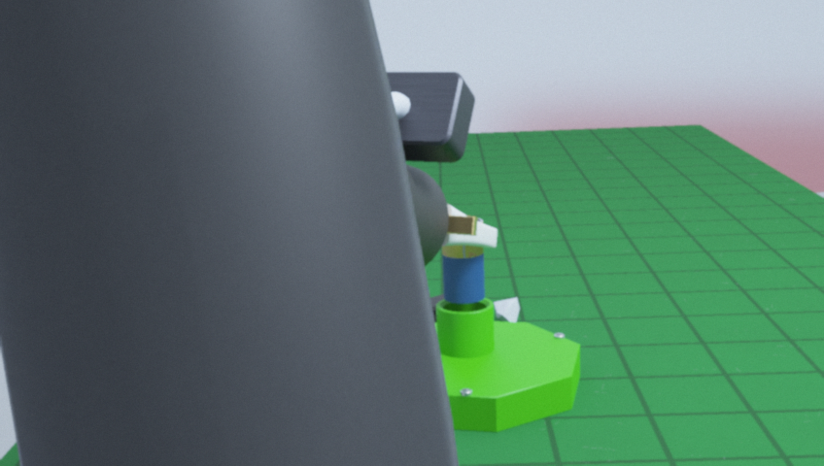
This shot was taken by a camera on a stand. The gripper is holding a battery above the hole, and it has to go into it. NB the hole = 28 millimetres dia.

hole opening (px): (464, 304)
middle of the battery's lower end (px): (464, 297)
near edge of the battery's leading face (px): (464, 304)
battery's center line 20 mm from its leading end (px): (463, 267)
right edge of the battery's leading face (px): (484, 297)
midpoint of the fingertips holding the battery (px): (468, 236)
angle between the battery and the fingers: 72°
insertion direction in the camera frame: [0.04, 0.97, 0.24]
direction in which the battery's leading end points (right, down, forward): [0.04, 0.97, 0.24]
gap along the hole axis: 4.4 mm
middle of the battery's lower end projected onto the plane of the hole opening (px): (464, 304)
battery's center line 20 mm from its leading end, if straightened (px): (463, 267)
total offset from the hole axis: 0.2 mm
